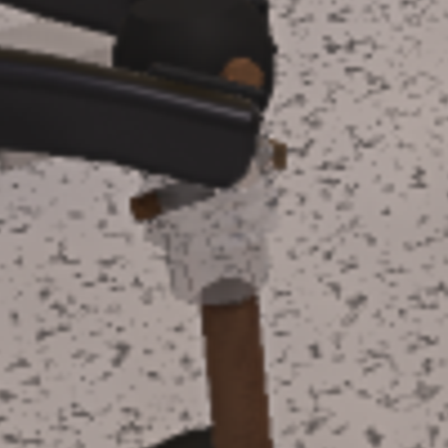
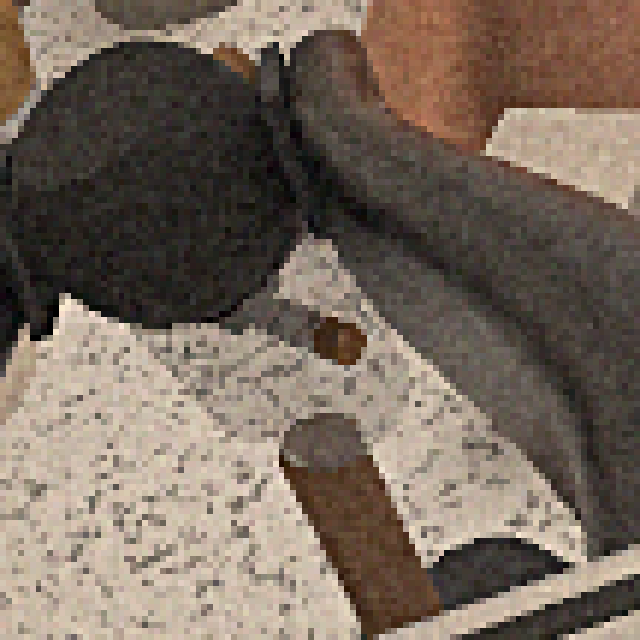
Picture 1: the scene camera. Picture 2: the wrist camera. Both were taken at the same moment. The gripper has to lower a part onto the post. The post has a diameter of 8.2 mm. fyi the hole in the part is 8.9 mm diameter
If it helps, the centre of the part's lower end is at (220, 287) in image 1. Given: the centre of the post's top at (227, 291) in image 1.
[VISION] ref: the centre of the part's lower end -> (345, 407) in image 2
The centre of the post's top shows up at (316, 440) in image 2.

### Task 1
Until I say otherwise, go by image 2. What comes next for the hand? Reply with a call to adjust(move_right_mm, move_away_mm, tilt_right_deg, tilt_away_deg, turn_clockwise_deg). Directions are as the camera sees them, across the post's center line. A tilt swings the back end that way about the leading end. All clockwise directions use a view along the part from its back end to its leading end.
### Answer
adjust(-3.6, 1.2, 12, 0, 0)
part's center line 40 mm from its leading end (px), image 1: (187, 7)
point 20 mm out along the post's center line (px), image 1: (215, 166)
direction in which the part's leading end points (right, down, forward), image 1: [0.11, 0.99, 0.11]
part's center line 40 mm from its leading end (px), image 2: (96, 118)
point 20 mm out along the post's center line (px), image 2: (242, 285)
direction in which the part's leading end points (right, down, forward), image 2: [0.51, 0.67, 0.54]
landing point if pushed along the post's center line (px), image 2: (356, 431)
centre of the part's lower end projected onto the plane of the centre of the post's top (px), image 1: (222, 307)
